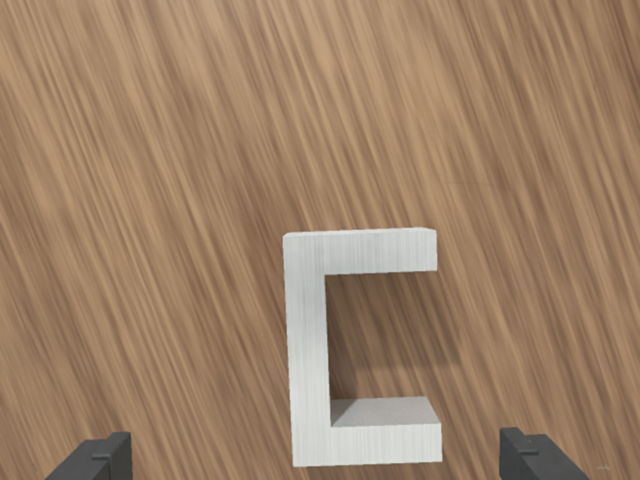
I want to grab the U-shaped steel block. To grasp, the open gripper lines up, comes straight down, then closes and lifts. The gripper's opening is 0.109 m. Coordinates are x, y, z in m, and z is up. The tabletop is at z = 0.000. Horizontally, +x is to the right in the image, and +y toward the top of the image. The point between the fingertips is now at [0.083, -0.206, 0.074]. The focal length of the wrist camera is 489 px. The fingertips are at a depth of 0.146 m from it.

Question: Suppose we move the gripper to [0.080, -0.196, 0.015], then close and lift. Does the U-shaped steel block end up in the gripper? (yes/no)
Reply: yes

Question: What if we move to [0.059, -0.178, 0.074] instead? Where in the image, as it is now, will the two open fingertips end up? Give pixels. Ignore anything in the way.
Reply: [50, 363] and [420, 358]

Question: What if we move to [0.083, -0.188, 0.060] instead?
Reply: [147, 381] and [484, 377]

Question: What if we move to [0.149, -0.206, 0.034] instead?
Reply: [346, 403] and [635, 399]
